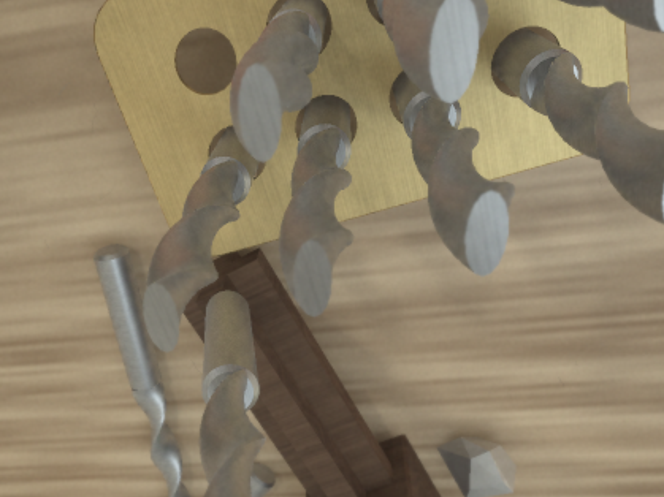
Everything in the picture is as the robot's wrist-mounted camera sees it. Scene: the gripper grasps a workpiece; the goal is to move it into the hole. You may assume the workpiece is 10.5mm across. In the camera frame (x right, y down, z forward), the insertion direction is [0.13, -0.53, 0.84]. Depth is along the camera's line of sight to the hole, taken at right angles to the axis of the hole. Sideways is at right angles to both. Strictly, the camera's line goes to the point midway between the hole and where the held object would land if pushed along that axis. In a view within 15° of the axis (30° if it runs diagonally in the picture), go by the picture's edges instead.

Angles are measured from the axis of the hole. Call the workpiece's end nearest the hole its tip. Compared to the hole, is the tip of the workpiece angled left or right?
Left.
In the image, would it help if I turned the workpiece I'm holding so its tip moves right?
Yes
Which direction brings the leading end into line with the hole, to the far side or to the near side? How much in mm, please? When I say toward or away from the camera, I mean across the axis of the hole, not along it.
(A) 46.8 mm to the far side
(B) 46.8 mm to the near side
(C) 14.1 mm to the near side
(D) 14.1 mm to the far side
B
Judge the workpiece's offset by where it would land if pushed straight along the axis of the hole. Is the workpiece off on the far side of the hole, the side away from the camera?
Yes
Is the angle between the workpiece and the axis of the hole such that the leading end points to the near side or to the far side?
far side
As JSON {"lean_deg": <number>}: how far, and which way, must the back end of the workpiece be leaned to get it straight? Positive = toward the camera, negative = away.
{"lean_deg": -12}
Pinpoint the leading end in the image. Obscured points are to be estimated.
(227, 310)
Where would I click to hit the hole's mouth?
(205, 62)
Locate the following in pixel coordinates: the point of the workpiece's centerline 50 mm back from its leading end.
(230, 402)
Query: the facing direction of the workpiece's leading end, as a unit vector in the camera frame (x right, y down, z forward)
[-0.02, -0.39, 0.92]
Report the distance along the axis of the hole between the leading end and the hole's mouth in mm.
Hard to tell from nearly end-on: roughly 1 to 18 mm. A look from the side would settle it.
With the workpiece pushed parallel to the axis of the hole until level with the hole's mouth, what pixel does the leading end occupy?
(233, 292)
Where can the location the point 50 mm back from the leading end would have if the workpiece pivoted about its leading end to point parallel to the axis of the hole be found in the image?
(188, 439)
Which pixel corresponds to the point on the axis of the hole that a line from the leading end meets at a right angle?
(197, 70)
